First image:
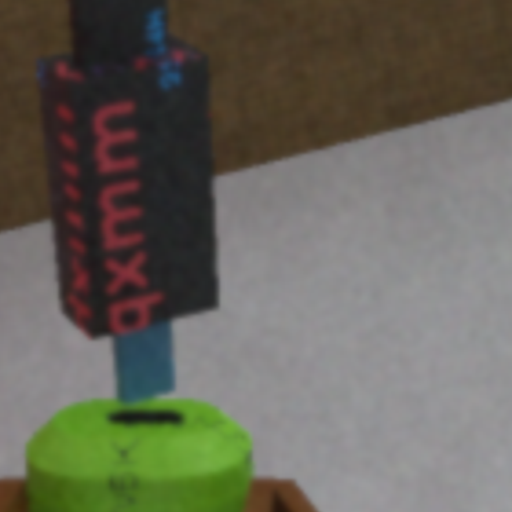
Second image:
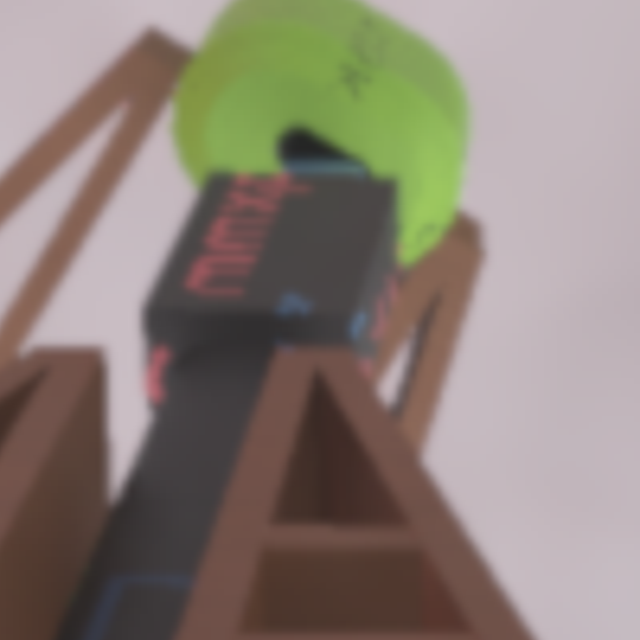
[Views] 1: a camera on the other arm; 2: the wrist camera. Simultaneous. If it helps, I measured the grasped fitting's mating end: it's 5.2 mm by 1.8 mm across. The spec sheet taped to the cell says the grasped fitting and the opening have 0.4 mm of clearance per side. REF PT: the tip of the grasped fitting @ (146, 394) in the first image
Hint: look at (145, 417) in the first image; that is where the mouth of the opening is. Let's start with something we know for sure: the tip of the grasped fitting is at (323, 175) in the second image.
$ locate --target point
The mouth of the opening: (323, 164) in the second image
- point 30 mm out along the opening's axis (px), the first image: (124, 47)
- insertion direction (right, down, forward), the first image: [0.00, 0.91, 0.42]
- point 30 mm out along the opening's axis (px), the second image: (276, 314)
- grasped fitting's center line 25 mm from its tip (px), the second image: (259, 340)
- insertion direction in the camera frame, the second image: [0.01, -0.31, 0.95]
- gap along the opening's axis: 2.0 mm
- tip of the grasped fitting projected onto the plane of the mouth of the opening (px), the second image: (325, 167)
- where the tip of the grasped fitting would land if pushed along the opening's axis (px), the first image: (147, 417)
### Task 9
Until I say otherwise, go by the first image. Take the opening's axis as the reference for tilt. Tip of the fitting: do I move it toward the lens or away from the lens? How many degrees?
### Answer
Toward the lens, 6°
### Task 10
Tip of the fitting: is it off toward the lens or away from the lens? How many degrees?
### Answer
Away from the lens, 6°
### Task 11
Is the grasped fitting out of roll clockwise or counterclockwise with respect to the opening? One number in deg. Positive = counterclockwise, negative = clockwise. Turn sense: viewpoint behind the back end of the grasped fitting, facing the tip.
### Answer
31
